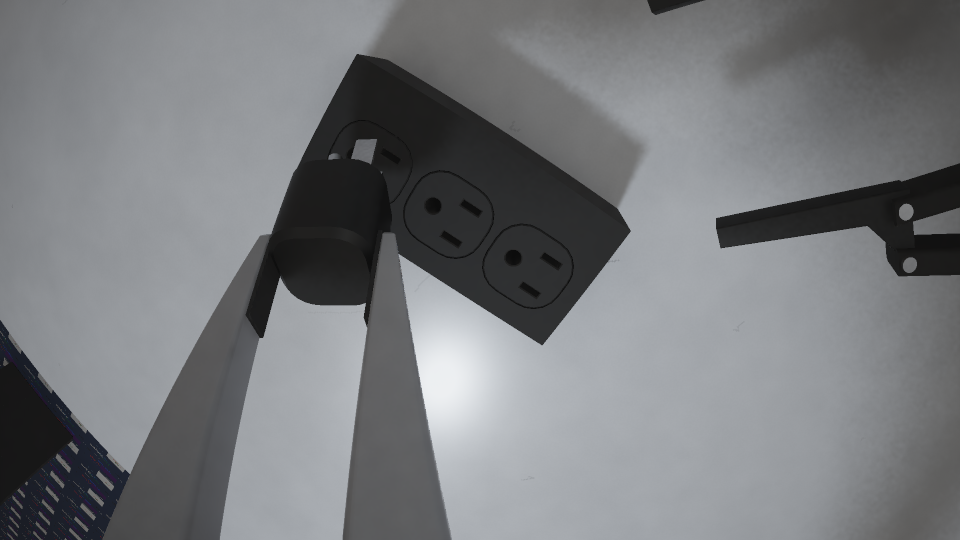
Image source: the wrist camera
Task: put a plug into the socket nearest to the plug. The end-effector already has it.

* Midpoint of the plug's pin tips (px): (354, 157)

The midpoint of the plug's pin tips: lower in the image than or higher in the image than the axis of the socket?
Higher
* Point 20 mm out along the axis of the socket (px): (346, 173)
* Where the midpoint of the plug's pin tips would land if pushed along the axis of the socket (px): (368, 152)

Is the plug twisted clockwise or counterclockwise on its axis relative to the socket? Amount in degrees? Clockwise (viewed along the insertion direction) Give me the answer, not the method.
30 degrees counterclockwise

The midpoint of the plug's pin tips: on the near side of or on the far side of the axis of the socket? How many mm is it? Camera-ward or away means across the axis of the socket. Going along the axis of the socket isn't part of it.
1.5 mm to the near side

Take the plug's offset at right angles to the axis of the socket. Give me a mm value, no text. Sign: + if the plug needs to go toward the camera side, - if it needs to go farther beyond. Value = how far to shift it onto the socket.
-1.5
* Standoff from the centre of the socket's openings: 13.3 mm

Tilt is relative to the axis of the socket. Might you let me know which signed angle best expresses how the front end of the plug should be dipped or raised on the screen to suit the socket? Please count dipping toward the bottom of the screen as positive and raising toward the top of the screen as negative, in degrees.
+32°

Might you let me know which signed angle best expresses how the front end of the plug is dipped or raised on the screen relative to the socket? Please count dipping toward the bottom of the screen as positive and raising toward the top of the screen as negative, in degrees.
-32°
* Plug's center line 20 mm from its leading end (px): (342, 202)
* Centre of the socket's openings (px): (368, 164)
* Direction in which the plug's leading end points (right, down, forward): [0.00, -0.78, 0.63]
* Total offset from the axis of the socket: 4.0 mm
